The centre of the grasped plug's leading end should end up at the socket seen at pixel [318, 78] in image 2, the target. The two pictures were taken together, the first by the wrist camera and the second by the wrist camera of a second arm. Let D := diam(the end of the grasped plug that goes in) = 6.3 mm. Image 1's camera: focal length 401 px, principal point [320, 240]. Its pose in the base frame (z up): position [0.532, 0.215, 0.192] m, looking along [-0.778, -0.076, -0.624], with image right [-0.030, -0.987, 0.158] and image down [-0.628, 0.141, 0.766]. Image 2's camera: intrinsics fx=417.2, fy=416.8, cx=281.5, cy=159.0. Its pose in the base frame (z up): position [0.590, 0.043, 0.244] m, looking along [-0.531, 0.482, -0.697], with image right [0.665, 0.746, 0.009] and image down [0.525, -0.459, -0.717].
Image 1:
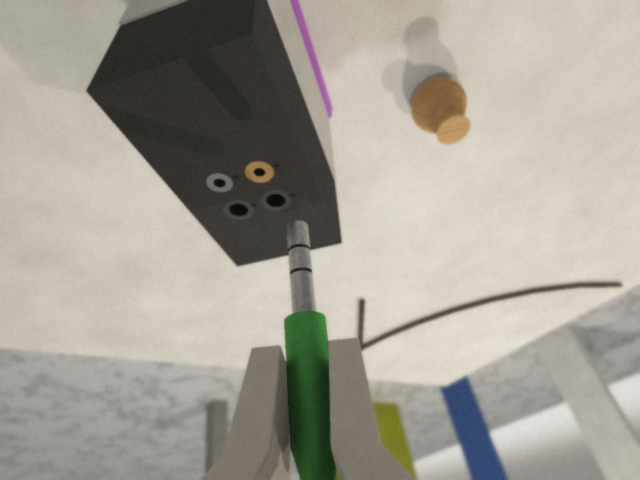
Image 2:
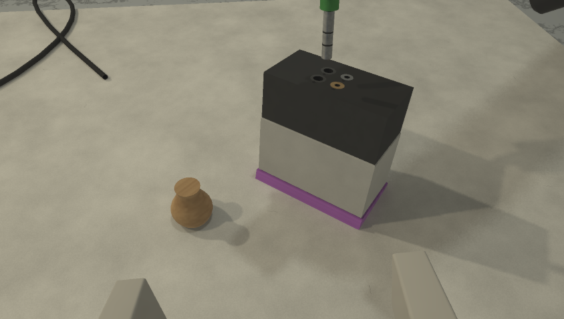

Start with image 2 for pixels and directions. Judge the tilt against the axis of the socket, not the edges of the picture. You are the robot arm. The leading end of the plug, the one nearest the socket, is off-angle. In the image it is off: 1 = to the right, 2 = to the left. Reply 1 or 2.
1
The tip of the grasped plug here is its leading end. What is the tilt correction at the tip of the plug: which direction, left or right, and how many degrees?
Left, 5°
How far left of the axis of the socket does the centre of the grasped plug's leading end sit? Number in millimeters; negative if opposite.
-3.5
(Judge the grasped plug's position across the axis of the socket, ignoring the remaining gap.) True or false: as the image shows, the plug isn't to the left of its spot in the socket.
True
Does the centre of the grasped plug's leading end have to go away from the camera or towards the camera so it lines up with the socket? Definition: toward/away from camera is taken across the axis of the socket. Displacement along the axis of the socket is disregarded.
Away
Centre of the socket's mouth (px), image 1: [275, 200]
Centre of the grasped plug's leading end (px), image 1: [296, 224]
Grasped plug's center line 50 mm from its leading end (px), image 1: [311, 401]
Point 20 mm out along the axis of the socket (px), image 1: [275, 246]
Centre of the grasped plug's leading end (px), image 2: [326, 58]
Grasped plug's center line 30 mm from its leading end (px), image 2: [329, 8]
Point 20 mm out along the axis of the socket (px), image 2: [322, 49]
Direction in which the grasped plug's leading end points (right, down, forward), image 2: [0.01, 0.79, 0.61]
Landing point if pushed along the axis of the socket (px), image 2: [322, 88]
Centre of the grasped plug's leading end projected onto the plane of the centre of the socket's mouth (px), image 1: [295, 176]
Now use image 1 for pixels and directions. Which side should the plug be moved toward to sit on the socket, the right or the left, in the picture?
left
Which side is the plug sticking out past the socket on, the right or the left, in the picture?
right
